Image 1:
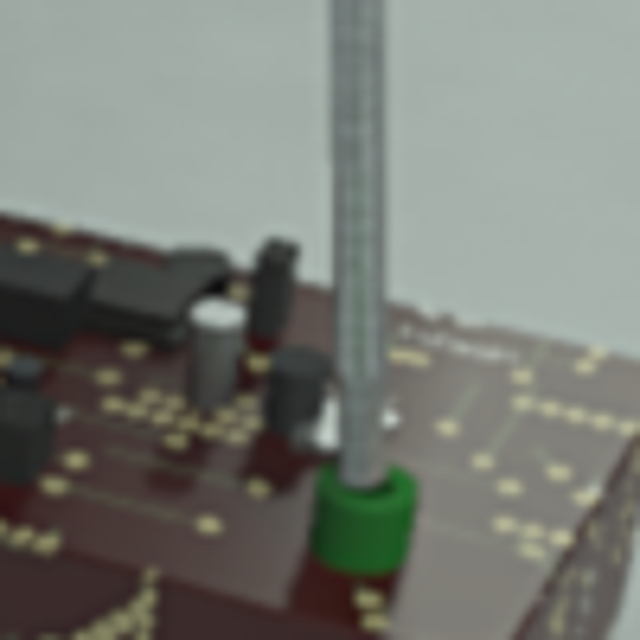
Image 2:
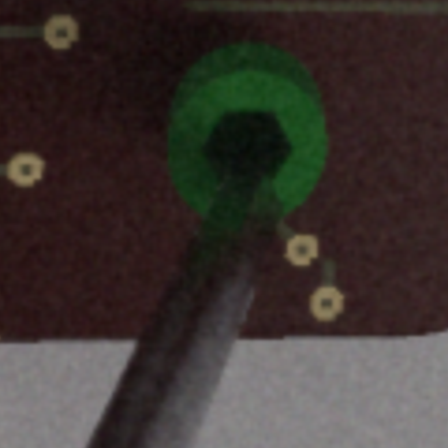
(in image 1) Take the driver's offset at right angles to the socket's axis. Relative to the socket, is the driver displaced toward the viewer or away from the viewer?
Toward the viewer
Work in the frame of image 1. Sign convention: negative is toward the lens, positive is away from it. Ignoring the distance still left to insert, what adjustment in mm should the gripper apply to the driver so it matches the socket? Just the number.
2
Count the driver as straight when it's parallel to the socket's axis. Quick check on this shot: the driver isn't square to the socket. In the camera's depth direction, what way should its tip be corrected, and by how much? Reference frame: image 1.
Away from the camera, 2°
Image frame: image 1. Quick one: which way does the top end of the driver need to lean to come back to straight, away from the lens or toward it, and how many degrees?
Toward the lens, 2°
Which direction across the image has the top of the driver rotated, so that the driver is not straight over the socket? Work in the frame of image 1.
Left
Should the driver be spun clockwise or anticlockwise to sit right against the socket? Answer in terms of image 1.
clockwise
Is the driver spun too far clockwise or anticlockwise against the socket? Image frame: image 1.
anticlockwise
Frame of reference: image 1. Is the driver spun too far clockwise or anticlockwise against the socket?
anticlockwise
